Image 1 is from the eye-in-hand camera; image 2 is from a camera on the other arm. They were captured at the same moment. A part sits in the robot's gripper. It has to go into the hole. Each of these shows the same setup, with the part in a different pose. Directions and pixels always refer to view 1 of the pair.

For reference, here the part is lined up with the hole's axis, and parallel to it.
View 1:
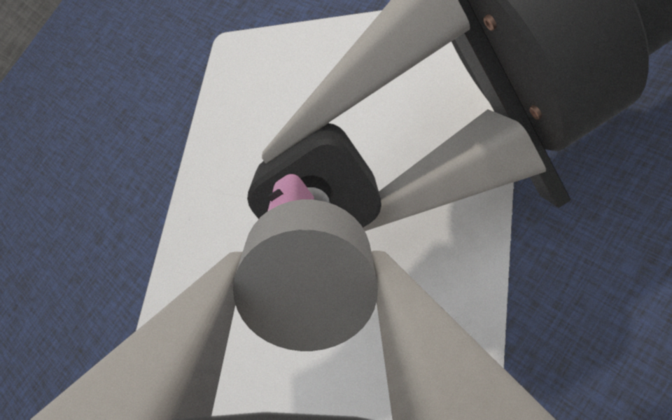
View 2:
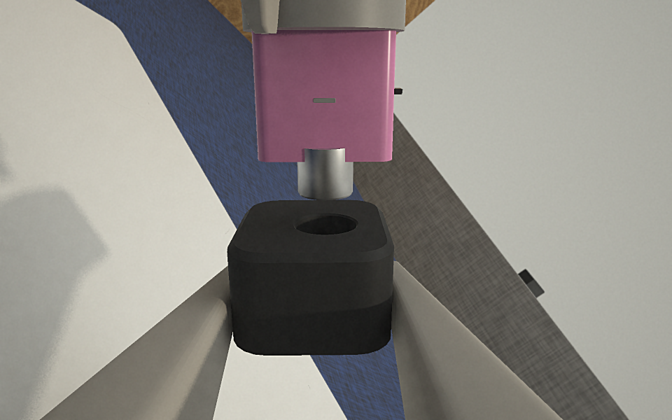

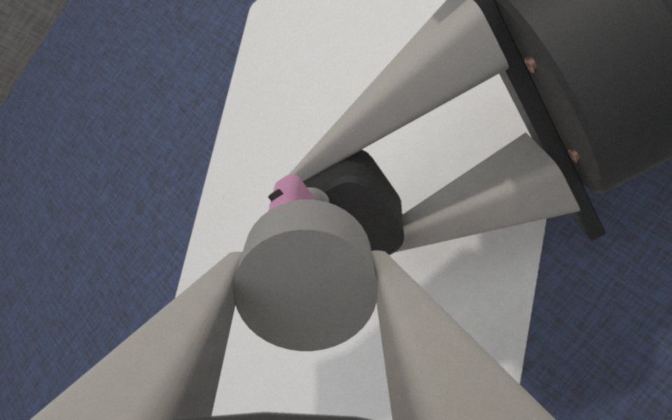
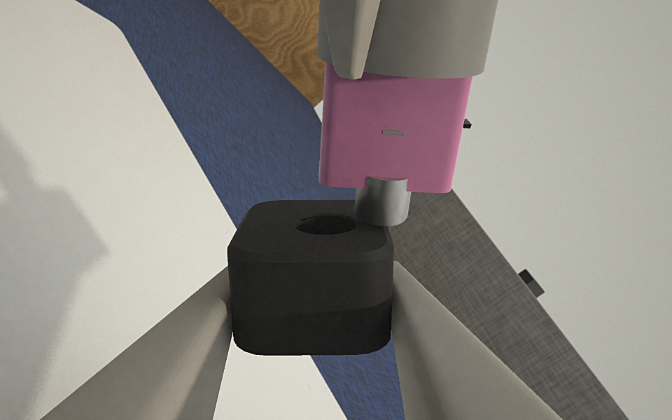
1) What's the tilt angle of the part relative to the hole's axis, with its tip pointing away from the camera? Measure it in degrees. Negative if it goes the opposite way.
9
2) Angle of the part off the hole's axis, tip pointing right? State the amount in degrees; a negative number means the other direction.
-4
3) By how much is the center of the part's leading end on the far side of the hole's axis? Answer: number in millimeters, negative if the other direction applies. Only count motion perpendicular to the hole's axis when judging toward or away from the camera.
-9
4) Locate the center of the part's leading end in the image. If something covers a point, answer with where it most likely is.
(310, 204)
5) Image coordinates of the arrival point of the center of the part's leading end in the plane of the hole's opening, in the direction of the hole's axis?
(311, 201)

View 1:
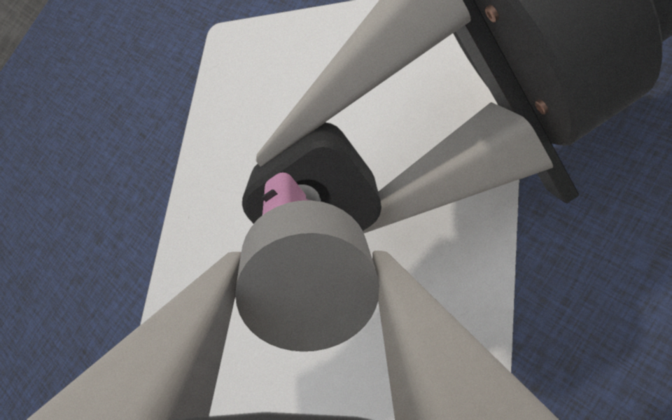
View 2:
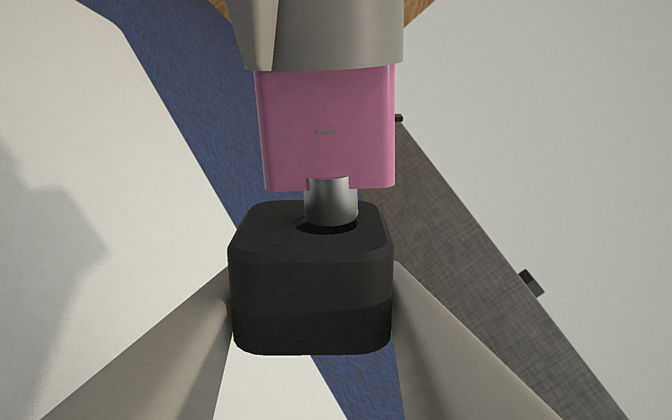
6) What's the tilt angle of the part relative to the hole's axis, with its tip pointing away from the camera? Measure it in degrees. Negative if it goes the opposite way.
0
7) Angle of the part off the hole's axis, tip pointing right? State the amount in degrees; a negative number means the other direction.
-4
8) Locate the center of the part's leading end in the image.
(301, 201)
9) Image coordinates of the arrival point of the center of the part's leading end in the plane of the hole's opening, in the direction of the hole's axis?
(301, 200)
